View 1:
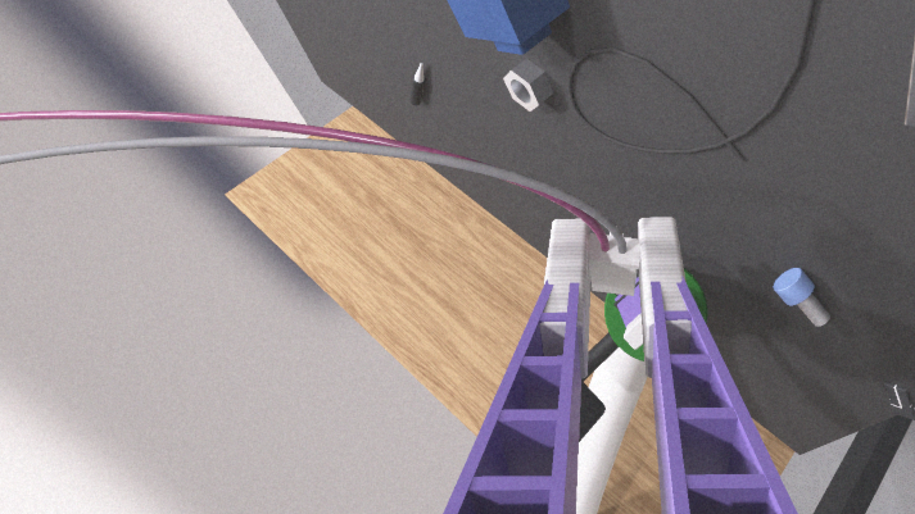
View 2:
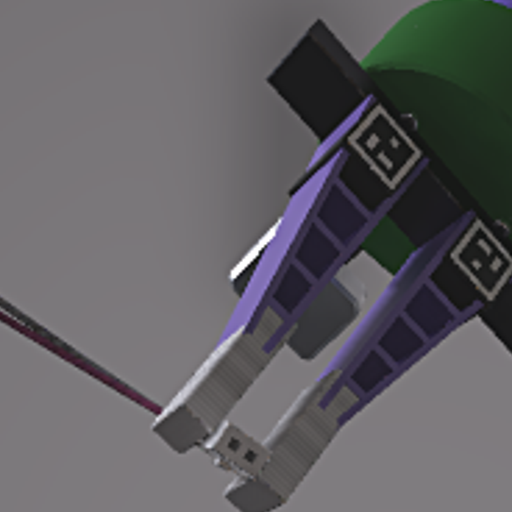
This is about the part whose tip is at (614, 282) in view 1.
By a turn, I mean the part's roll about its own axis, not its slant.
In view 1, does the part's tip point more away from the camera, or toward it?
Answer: away
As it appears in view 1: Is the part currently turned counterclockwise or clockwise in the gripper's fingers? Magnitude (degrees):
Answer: clockwise, 9 degrees
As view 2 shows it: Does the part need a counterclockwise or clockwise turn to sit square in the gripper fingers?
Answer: clockwise
